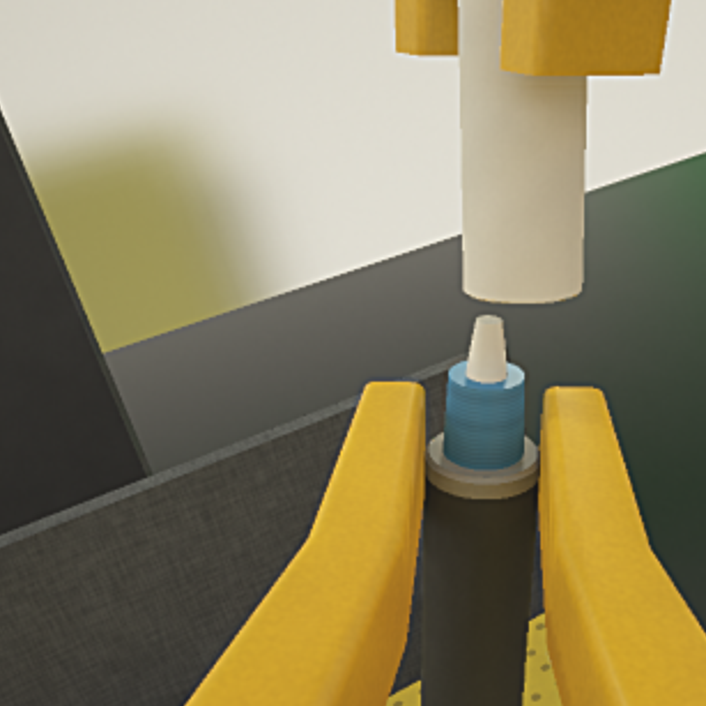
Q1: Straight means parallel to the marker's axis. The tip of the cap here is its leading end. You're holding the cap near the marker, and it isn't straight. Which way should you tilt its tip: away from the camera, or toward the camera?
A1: away
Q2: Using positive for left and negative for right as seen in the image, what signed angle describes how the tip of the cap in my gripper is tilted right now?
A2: -3.1°
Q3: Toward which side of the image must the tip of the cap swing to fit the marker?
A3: Left
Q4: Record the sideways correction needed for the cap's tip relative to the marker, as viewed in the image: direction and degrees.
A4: Left, 3.1°
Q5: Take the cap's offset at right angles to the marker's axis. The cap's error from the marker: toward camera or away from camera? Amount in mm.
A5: Away from camera, 5 mm.
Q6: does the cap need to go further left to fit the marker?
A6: yes
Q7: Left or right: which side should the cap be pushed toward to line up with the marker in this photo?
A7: left
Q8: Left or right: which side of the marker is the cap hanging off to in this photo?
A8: right
